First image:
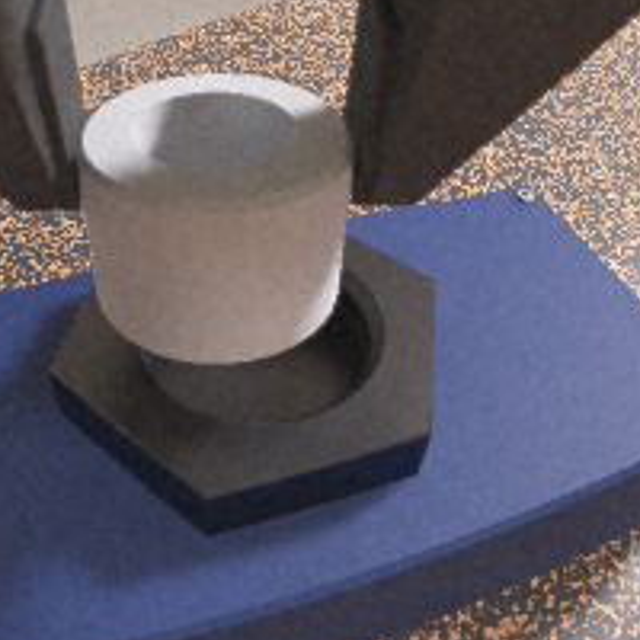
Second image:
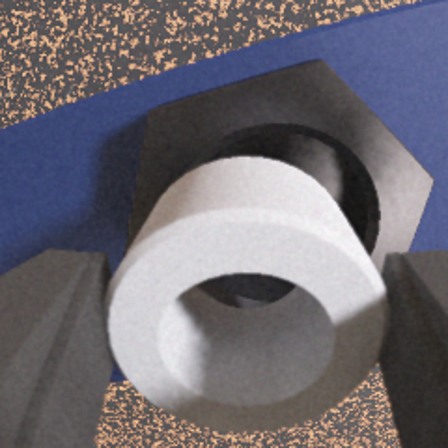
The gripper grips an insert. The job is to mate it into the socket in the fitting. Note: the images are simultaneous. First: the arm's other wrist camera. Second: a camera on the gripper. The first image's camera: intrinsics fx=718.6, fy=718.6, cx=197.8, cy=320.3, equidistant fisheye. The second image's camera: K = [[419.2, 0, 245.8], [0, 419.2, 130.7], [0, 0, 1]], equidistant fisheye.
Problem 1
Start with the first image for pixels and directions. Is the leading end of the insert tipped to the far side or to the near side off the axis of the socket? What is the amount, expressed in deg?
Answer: Near side, 1°
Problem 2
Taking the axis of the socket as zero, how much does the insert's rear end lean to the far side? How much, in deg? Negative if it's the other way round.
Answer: 1
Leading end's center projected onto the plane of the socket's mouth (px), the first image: (218, 325)
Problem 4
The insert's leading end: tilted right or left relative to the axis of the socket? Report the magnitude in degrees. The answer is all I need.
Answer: Left, 1°
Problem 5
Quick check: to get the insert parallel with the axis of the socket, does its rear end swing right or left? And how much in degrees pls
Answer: Left, 1°
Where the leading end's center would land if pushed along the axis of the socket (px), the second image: (247, 232)
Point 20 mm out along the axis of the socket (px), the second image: (284, 284)
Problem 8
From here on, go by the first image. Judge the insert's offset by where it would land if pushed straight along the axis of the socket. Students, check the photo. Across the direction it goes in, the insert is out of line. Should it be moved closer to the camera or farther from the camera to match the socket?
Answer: Farther
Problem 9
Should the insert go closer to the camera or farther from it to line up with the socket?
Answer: Farther
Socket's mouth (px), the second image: (277, 228)
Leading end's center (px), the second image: (246, 257)
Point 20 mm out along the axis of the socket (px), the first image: (257, 212)
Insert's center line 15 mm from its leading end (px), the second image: (246, 307)
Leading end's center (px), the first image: (217, 275)
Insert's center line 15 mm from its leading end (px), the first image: (215, 185)
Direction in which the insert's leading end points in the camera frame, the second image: [0.00, -0.17, 0.99]
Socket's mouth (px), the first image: (255, 320)
